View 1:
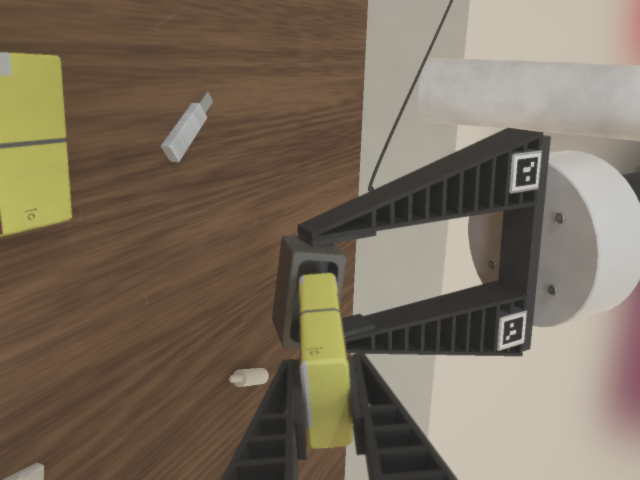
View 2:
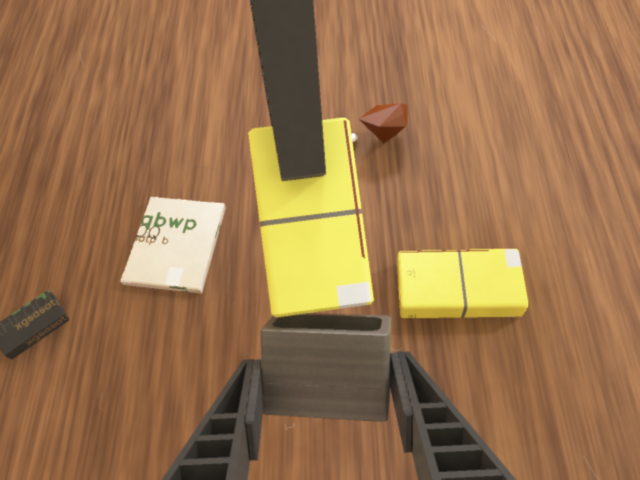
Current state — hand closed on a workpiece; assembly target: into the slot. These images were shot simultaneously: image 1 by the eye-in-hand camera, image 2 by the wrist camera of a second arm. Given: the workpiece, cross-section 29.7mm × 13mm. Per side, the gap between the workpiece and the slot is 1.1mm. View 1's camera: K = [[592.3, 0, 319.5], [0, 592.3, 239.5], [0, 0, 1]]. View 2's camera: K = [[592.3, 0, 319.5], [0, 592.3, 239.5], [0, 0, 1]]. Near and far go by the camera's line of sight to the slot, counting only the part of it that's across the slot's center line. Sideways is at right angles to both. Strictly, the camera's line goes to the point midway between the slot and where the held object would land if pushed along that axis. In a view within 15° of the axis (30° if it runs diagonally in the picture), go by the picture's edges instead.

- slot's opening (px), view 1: [314, 302]
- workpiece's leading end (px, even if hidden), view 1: [319, 310]
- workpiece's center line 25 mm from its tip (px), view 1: [322, 348]
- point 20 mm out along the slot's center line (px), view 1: [326, 323]
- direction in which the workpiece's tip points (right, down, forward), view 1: [-0.04, -0.38, 0.93]
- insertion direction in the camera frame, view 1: [-0.22, -0.25, 0.94]
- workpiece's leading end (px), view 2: [322, 309]
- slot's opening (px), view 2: [327, 322]
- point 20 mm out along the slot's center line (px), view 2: [327, 256]
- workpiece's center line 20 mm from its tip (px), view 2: [313, 242]
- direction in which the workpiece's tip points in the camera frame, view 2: [0.13, 0.99, -0.05]
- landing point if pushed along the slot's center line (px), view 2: [322, 323]
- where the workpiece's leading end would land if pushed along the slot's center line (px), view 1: [317, 306]

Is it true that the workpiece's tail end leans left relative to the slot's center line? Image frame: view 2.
yes

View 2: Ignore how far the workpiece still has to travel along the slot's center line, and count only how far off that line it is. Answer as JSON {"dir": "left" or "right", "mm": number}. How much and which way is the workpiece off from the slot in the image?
{"dir": "left", "mm": 2}

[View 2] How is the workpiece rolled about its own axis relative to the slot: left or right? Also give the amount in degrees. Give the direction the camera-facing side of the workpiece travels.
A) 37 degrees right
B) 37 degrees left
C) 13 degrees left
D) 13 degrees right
D

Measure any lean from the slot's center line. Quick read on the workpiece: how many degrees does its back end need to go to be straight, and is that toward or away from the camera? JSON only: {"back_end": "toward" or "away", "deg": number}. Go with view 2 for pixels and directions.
{"back_end": "toward", "deg": 11}

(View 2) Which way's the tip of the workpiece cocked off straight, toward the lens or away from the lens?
Toward

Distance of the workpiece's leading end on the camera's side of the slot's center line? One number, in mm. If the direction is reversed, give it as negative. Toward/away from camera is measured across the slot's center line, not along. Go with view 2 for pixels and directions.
1

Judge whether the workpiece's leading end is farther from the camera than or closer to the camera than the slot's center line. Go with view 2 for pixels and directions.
closer

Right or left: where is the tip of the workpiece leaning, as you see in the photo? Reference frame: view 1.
right

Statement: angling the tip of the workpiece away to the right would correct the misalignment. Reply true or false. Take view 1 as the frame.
false
